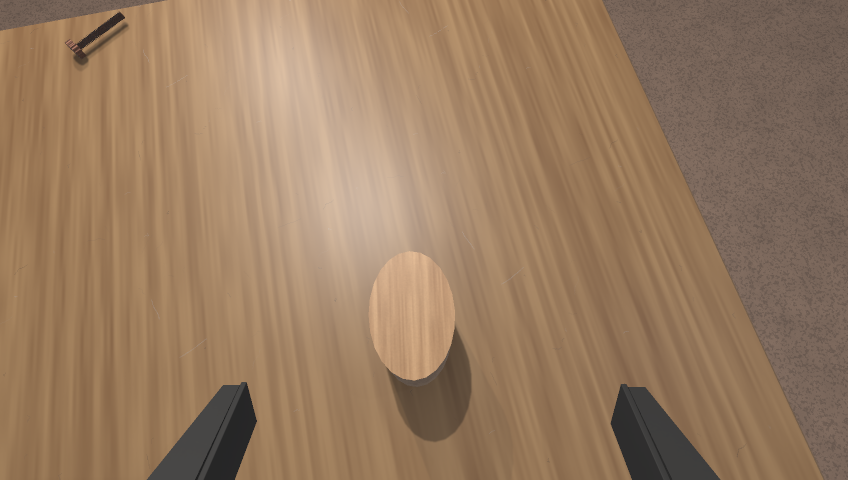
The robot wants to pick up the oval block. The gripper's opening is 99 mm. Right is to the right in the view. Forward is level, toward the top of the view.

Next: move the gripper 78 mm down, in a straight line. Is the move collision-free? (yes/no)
yes

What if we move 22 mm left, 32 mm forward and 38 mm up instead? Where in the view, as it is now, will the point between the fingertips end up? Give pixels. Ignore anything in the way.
(334, 244)

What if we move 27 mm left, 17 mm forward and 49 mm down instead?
(362, 359)

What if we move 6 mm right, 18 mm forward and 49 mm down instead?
(448, 357)

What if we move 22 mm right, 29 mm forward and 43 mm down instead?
(490, 323)
